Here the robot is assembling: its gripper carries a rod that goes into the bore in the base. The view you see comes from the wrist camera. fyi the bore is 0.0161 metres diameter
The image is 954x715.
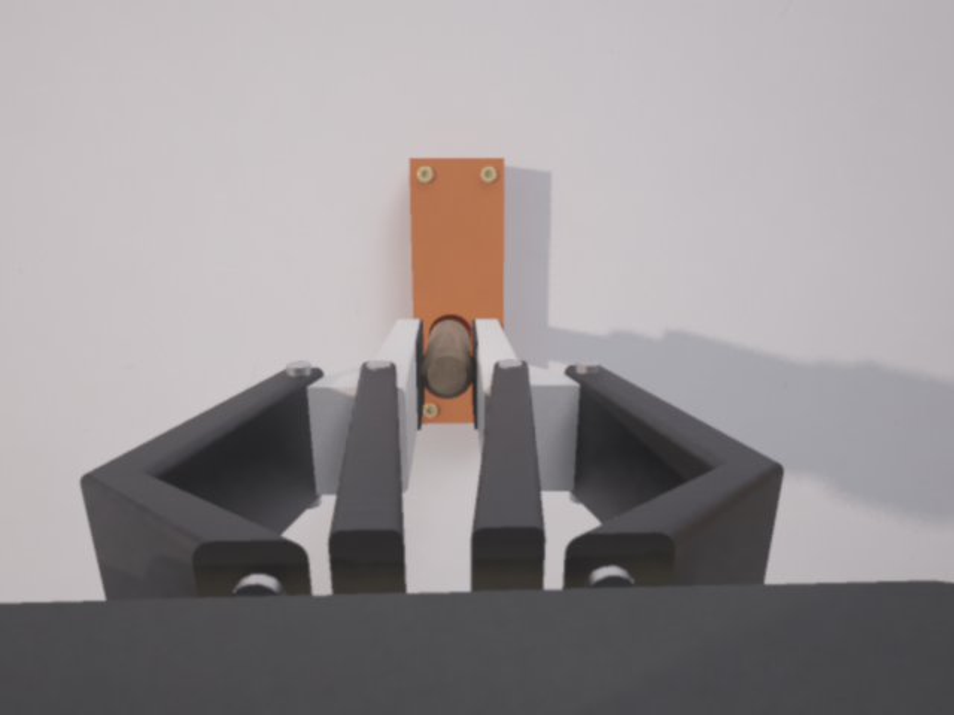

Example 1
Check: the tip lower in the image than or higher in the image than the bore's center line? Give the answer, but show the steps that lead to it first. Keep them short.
Tip at (449, 338), bore at (450, 336)
Gap along the axis ≈ 13.7 mm
Pushed straight in, it lands at (449, 332)
Its miss has a component of 3.4 px up in the image
Scale that way ≈ 2.76 px/mm
Offset = 3.4 / 2.76 = 1.2 mm
Answer: higher
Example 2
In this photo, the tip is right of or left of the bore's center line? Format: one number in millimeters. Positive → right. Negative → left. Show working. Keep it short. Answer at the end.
Tip at (449, 338), bore at (450, 336)
Gap along the axis ≈ 13.7 mm
Pushed straight in, it lands at (449, 332)
Its miss has a component of 1.2 px left
Scale that way ≈ 2.79 px/mm
Offset = 1.2 / 2.79 = 0.4 mm
Answer: -0.4
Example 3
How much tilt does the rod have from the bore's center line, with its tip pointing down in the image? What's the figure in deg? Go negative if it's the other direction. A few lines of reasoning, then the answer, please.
Tip at (449, 338)
50 mm back along its center line: (447, 369)
If it were straight, that would be at (447, 369)
The difference has a component of 0.1 px up in the image
At about 3.87 px/mm, that's 0.1 / 3.87 = 0.0 mm
Its back end leans asin(0.0 / 50) = 0° that way
Answer: 0
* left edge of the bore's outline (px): (428, 336)
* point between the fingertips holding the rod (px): (447, 359)
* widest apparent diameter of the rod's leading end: 28 px
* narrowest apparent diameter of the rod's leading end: 28 px
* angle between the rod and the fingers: 7°
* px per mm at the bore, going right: 2.8
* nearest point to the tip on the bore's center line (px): (450, 342)
